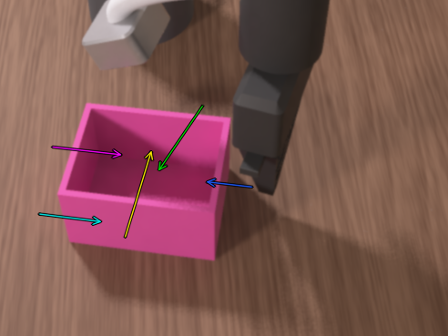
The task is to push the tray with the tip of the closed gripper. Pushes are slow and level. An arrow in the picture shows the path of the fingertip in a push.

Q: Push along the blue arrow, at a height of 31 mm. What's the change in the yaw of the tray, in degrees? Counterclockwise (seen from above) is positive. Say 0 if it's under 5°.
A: 0
